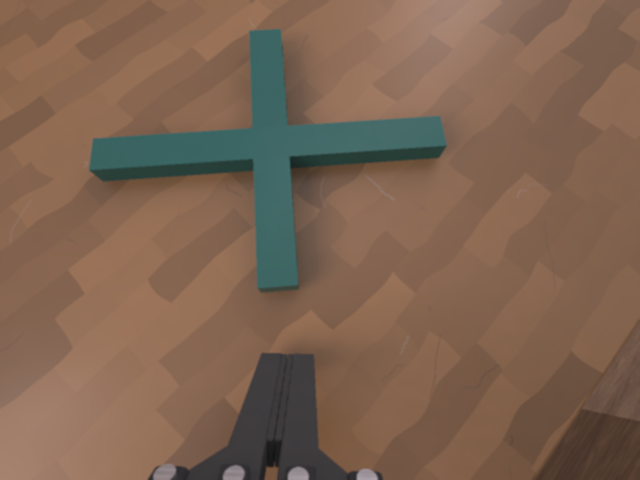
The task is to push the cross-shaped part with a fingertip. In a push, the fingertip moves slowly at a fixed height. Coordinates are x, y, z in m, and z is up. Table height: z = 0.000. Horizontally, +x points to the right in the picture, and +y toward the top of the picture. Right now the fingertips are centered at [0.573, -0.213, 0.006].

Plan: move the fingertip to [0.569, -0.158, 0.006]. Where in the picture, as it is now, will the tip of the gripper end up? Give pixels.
[281, 220]

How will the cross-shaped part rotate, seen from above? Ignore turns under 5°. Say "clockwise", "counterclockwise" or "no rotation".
no rotation

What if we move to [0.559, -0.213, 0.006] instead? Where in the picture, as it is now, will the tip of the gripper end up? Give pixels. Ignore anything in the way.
[248, 364]
